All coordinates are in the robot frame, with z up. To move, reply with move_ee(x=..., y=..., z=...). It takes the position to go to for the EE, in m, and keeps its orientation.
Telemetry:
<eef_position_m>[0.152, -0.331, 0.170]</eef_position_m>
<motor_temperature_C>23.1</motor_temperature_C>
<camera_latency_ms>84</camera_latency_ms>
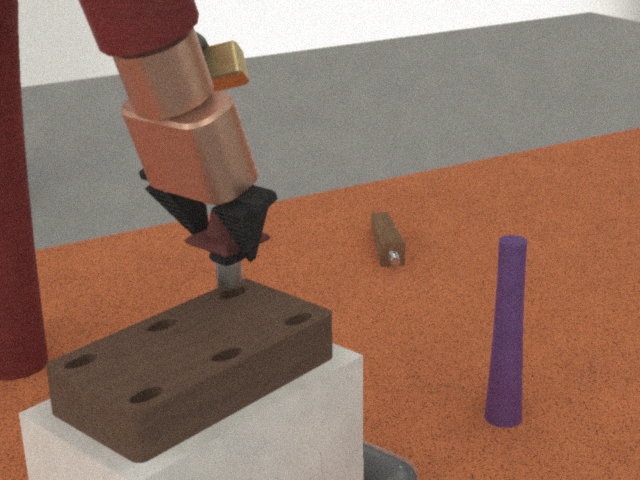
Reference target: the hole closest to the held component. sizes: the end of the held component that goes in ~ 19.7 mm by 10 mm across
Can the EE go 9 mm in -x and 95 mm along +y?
move_ee(x=0.143, y=-0.236, z=0.170)
